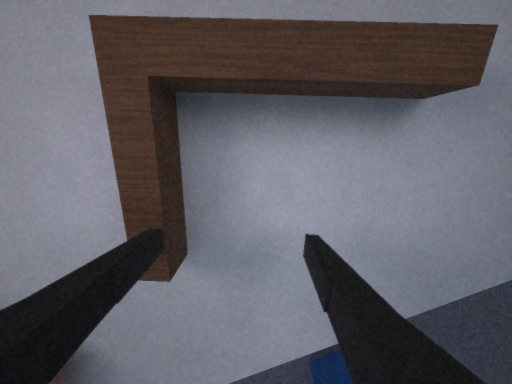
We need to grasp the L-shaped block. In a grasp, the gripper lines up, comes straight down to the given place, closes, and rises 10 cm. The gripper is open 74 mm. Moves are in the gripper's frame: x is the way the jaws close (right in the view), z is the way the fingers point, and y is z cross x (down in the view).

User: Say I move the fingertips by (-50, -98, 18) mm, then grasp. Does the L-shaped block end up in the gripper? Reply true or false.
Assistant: false
